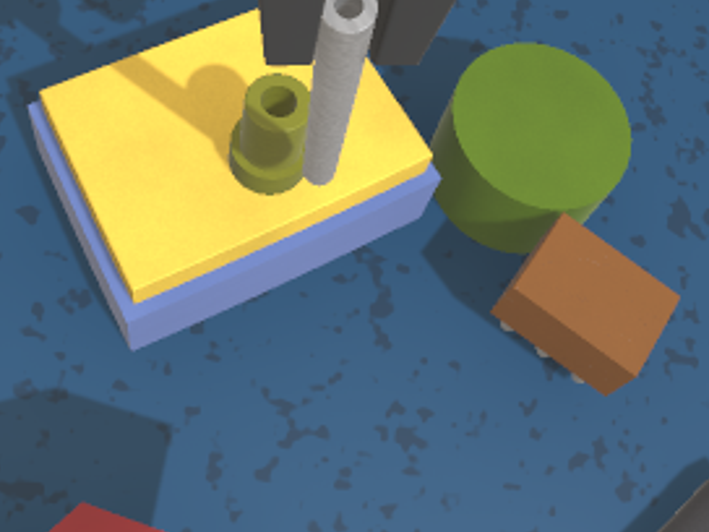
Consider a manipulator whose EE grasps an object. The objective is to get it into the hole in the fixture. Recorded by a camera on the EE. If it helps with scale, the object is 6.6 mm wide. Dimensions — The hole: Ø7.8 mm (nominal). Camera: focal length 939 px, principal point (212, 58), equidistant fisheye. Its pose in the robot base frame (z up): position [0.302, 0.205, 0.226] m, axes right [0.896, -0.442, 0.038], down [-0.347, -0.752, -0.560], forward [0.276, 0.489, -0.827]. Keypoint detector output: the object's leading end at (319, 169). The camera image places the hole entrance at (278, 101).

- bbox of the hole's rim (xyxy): [260, 85, 297, 117]
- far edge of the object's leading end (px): (322, 153)
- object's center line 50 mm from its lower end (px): (332, 97)
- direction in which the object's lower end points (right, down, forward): [0.07, 0.33, 0.94]
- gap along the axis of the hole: 2.8 mm
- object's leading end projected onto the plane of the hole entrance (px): (317, 176)
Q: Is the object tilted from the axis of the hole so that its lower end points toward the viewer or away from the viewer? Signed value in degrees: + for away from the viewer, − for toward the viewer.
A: +16
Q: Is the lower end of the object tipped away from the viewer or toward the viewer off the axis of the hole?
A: away
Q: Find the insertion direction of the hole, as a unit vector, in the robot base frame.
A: [0.00, 0.00, -1.00]
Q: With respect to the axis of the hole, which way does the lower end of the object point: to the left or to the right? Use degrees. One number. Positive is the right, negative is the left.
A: +2
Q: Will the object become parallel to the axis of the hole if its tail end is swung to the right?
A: yes
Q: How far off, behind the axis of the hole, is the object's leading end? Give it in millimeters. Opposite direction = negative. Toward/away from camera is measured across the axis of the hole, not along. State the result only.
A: -15.2
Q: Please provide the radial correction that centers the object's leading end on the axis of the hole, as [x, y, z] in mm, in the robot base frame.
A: [1.4, 18.8, 0.0]
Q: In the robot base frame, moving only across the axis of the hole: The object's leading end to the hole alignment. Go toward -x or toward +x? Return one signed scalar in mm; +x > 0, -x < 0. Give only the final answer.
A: +1.4
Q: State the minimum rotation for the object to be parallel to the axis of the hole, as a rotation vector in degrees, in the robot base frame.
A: [-11, 12, 0]
